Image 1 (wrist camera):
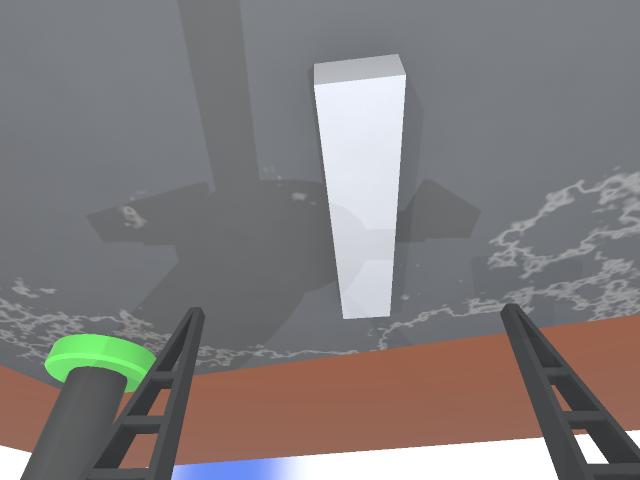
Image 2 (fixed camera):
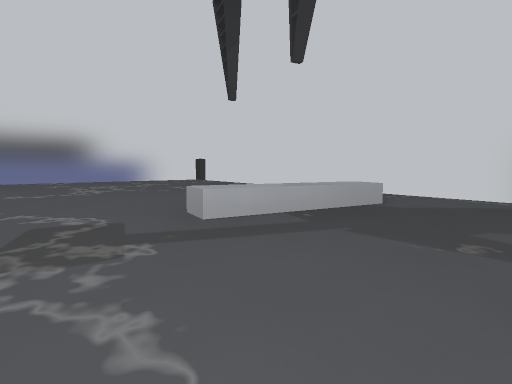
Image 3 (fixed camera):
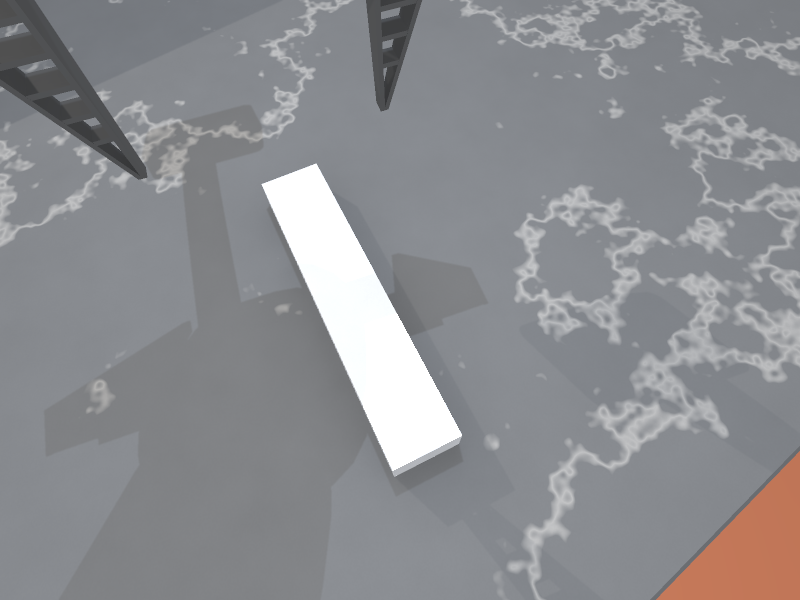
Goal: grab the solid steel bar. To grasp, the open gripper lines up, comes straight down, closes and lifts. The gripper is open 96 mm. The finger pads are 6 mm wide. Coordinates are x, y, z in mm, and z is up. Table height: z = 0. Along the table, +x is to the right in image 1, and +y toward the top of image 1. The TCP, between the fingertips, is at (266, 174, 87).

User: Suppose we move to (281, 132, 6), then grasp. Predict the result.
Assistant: It's held firmly, and lifts cleanly.

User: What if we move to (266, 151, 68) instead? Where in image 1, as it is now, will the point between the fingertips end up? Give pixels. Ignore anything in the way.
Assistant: (345, 299)

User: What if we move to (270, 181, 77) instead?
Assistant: (365, 269)

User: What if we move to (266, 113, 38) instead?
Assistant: (338, 288)

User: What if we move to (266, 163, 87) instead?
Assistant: (350, 327)
